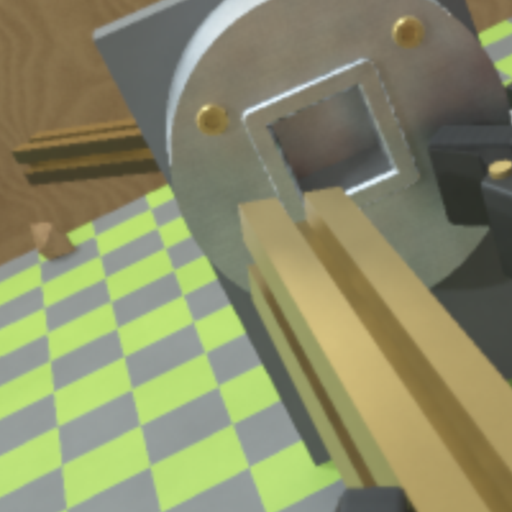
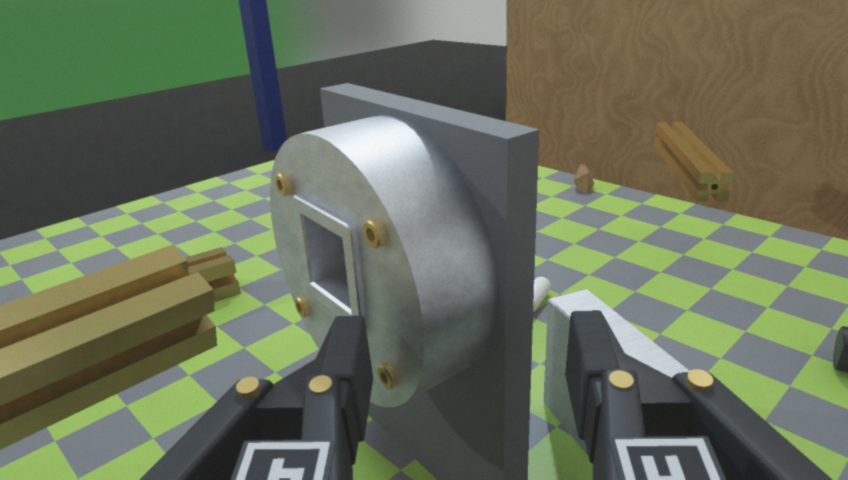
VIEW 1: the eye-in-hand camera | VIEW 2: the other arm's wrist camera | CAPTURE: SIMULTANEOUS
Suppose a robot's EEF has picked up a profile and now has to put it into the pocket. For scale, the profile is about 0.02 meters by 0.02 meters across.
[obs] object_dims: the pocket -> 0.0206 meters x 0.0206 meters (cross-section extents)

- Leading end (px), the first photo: x=296, y=243
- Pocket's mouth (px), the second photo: x=325, y=262
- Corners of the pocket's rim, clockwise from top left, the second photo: x=301, y=215, x=341, y=239, x=349, y=311, x=310, y=282
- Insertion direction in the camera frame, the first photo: [-0.20, -0.43, 0.88]
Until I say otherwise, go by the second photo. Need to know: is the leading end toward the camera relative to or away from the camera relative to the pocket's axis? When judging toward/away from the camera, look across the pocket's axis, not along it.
Away
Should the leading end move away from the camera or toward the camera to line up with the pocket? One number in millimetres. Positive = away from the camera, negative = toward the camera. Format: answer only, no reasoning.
-14.6
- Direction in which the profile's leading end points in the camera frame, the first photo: [-0.30, -0.39, 0.87]
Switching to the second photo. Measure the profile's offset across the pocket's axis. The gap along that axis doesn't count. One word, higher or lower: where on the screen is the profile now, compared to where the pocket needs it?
higher
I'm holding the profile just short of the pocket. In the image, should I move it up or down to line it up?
down
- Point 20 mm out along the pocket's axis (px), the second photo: x=253, y=288
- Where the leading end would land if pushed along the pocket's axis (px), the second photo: x=300, y=257
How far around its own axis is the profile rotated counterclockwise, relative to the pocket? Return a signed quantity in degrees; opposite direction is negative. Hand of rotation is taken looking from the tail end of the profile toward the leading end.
-17
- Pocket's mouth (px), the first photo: x=333, y=148
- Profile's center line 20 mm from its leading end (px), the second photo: x=115, y=328
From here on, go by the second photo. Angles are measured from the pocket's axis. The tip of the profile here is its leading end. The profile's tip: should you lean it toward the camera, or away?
toward
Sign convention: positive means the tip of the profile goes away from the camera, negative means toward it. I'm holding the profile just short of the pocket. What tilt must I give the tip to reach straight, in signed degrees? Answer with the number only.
-5
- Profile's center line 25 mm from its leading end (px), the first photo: x=326, y=289
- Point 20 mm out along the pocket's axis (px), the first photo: x=347, y=178
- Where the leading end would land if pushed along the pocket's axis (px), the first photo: x=279, y=192
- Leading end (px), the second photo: x=195, y=295
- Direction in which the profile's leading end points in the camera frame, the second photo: [0.72, -0.34, 0.61]
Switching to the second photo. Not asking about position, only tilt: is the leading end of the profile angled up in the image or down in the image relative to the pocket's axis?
Up
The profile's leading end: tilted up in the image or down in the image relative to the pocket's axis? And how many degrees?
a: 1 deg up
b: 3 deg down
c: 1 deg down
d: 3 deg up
d
